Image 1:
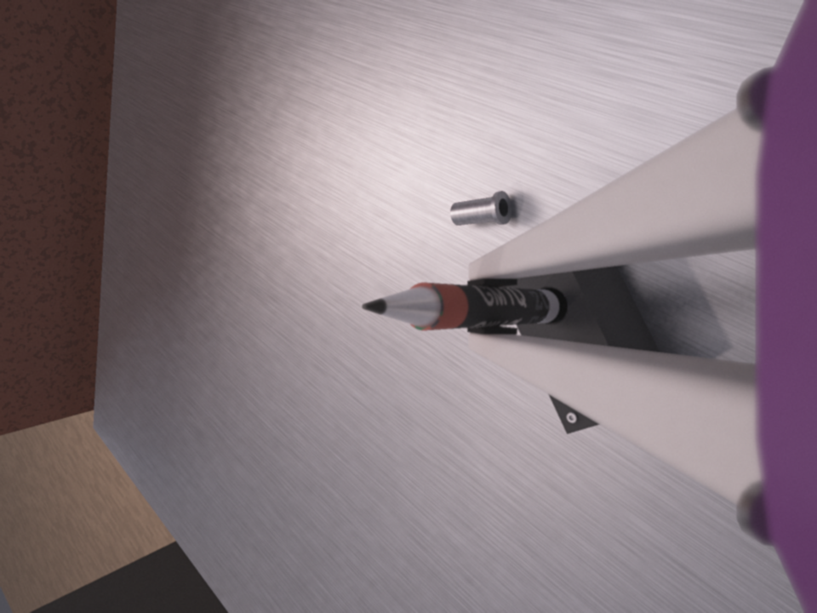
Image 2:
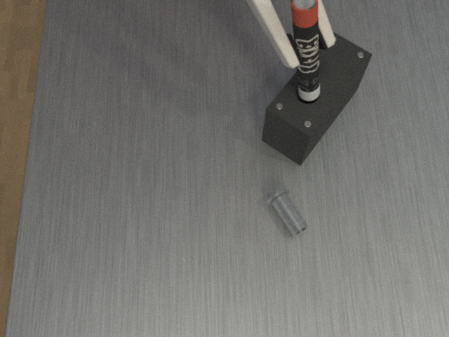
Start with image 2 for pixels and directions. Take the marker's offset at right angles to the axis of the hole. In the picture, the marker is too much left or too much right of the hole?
Too much right
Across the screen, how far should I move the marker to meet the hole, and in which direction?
0.8 mm to the left
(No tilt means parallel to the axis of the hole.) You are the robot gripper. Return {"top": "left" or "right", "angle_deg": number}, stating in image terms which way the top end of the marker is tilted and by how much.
{"top": "left", "angle_deg": 9.5}
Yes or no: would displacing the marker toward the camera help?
No
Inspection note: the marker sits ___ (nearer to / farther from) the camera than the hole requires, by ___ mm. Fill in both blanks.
Nearer to, 0.8 mm
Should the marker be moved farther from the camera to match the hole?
Yes
